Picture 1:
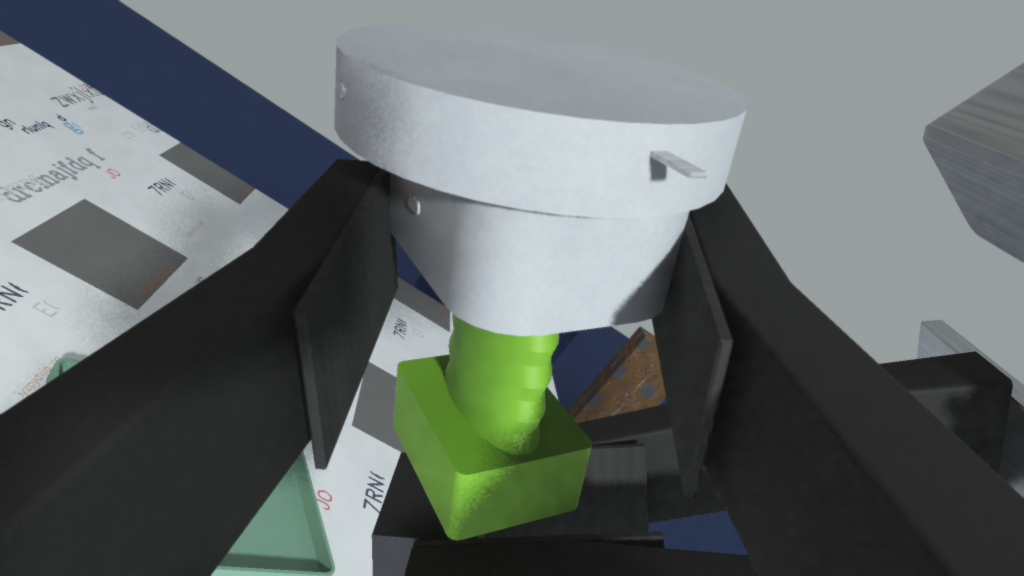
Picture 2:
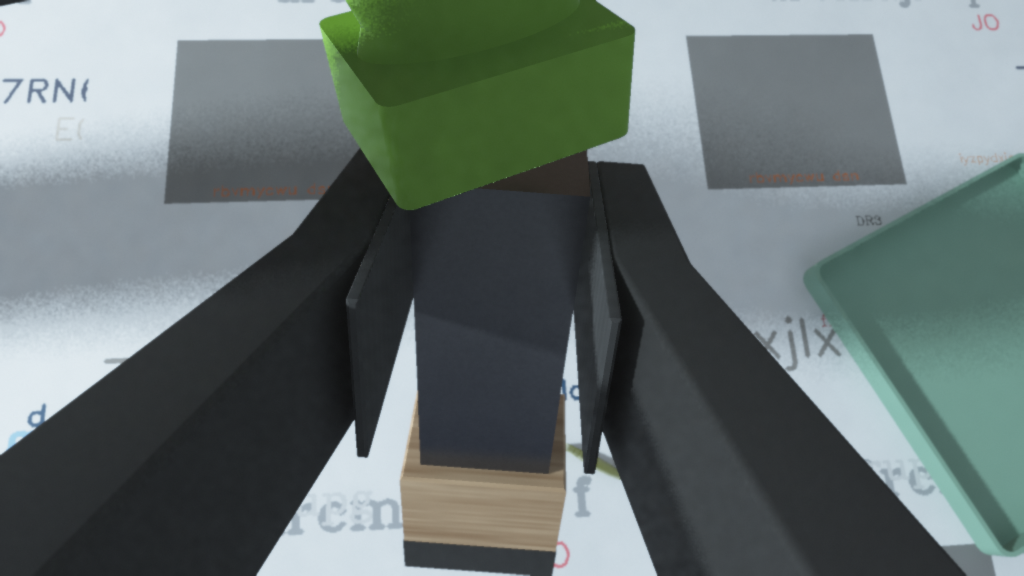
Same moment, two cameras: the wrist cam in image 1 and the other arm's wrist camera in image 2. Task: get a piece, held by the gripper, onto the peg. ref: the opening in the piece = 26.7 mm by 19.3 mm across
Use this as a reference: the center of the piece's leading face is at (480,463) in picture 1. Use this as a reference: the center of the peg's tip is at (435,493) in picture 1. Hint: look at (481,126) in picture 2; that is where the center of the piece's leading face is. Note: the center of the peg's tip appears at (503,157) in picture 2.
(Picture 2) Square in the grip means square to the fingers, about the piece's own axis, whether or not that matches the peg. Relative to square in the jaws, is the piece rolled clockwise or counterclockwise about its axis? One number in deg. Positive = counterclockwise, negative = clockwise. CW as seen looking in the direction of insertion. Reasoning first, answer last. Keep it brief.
Across its leading end, its midline runs from (368,162) to (584,92)
Square in the fingers, that would run from (364,128) to (601,123)
So it's rolled about 29° counterclockwise
So: 29
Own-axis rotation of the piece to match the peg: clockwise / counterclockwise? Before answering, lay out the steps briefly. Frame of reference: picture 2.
Across its leading end, its midline runs from (368,162) to (584,92)
Matched to the peg, that would run from (364,128) to (601,123)
So it's rolled about 30° counterclockwise
So: Clockwise
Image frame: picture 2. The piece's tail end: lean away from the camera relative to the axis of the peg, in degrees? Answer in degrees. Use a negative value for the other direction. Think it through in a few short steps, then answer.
Leading end at (481,126)
10 mm back along its center line: (475,56)
If it were straight, that would be at (484,53)
The difference has a component of 2.9 px toward the camera
At about 3.24 px/mm, that's 2.9 / 3.24 = 0.9 mm
Its tail end leans asin(0.9 / 10) = 5° that way, so its leading end points away from the camera
So: -5
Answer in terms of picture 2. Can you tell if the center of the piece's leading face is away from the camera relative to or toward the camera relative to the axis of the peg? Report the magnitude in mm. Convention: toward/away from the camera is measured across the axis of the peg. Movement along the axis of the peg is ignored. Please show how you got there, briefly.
Picture 2: leading end at (481,126), peg at (503,157)
Picture 1: leading end at (480,463), peg at (435,493)
Let g be the gap along the axis, d the offset away from picture 2's camera, and s the offset to the right in picture 2
s ≈ -3.2 mm
In picture 2 it looks 3.9 mm out along the axis: 0.87 g + 0.5 d + 0.01 s = 3.9
In picture 1 it looks 8.2 mm across the axis (right is positive): -0.99 d + 0.1 s = 8.2
Solving: g = 9.5 mm, d = -8.6 mm
So: 8.6 mm toward
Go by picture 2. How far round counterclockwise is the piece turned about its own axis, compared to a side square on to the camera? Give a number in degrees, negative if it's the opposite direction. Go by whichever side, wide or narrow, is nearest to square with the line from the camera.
22
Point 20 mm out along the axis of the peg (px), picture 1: (436,402)
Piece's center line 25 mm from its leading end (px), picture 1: (498,348)
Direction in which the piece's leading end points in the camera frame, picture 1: [-0.14, 0.88, 0.45]
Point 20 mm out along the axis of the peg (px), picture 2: (510,25)
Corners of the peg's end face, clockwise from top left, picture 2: (426,122), (586,134), (590,196), (408,183)
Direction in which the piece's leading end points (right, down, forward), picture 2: [0.05, 0.70, 0.71]
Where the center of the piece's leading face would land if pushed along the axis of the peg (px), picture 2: (479,186)
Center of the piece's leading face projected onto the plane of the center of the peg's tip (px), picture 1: (479,506)
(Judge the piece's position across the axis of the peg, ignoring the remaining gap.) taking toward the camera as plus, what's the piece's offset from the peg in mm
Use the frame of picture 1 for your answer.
+3.8 mm
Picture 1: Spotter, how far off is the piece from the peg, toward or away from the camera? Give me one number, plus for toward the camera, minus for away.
+3.8 mm
